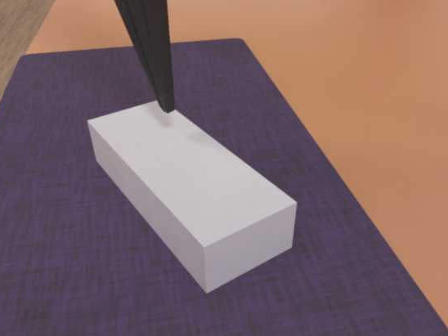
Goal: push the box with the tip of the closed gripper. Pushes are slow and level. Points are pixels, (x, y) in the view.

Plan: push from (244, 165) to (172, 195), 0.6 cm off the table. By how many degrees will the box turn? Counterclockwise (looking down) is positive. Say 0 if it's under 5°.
0
